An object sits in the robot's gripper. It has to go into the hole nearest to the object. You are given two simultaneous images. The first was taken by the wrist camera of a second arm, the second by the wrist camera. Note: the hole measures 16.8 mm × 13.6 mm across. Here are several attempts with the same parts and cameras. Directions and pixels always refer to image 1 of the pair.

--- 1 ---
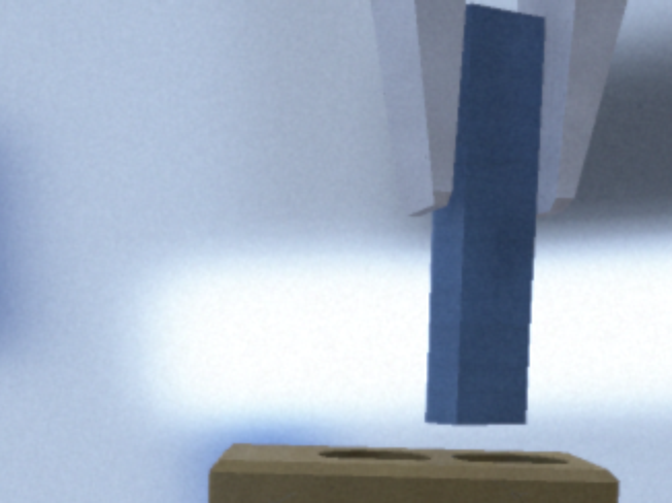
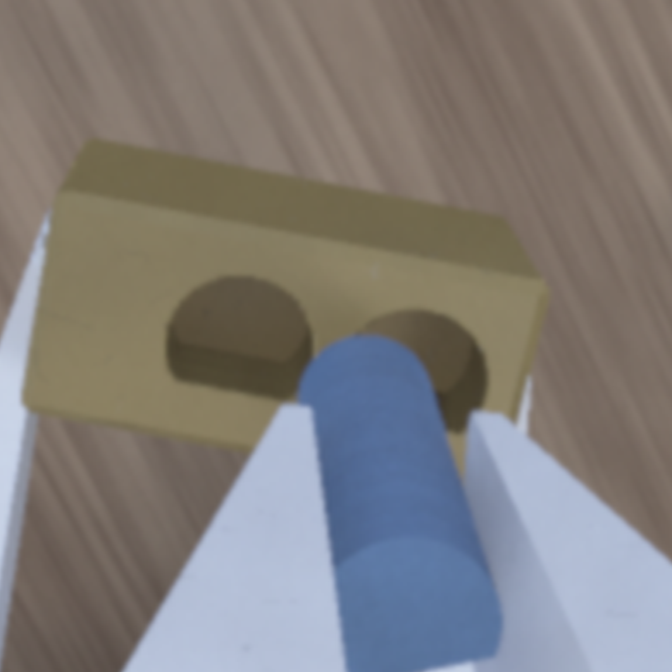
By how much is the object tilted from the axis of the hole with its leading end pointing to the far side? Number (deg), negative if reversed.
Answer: -1
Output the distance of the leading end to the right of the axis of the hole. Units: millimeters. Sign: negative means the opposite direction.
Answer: -5
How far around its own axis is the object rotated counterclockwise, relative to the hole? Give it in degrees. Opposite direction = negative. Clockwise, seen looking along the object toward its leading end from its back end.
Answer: 25
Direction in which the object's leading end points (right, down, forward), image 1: [-0.02, 0.99, 0.13]

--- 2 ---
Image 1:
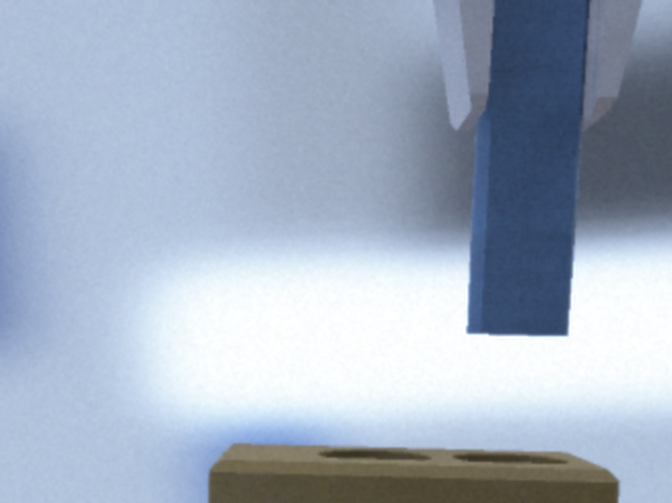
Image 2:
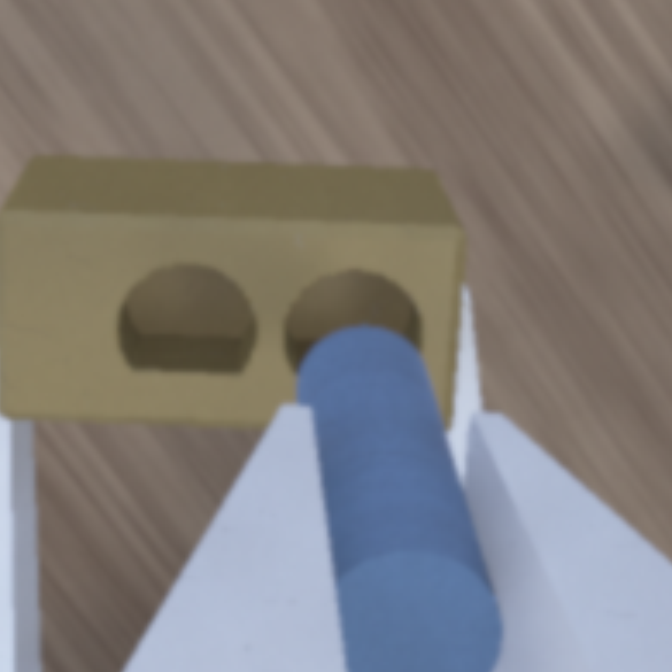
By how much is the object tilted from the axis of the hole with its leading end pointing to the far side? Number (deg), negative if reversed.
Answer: 0
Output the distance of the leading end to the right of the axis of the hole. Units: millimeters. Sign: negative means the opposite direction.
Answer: 0
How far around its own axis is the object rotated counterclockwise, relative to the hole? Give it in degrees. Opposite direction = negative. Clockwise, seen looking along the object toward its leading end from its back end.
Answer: 0
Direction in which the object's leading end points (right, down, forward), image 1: [-0.03, 0.99, 0.15]
